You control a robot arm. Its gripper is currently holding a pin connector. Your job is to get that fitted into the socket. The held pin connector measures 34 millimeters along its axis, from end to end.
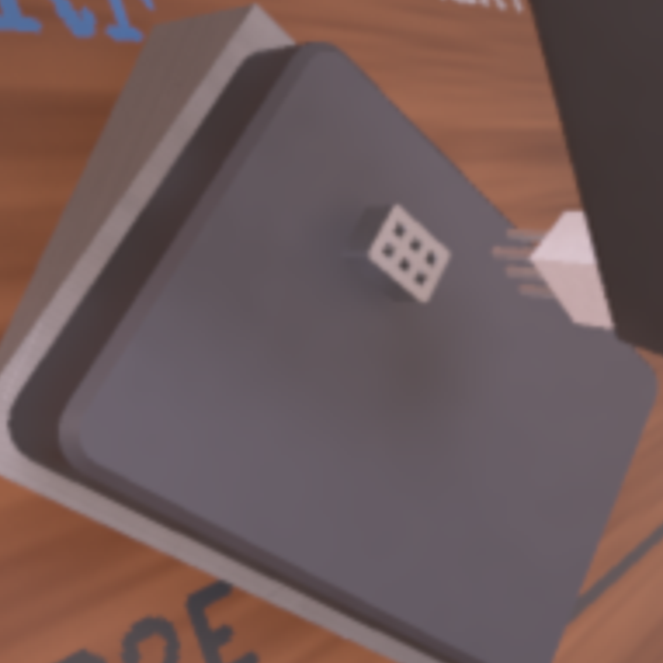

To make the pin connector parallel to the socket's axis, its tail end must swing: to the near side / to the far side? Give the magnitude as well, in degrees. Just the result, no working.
far side, 3.2°

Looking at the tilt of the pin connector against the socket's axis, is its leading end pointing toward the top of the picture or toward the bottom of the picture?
up

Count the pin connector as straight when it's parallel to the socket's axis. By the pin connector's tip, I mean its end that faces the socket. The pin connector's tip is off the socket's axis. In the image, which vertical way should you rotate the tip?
Down

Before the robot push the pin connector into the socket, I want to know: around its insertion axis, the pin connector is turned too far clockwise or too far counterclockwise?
Too far clockwise

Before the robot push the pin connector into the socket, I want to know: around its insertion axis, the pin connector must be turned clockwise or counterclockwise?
Counterclockwise
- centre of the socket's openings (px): (410, 254)
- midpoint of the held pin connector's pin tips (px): (516, 261)
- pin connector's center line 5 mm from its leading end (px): (552, 265)
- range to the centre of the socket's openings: 11.8 cm

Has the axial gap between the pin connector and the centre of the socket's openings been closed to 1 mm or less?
no
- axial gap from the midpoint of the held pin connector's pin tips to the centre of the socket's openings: 15.1 mm
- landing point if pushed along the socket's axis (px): (410, 260)
